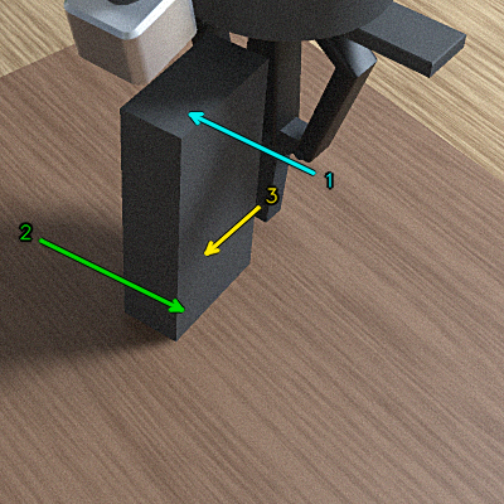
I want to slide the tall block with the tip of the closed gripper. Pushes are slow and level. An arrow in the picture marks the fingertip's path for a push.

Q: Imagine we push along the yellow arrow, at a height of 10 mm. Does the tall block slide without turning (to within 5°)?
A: Yes
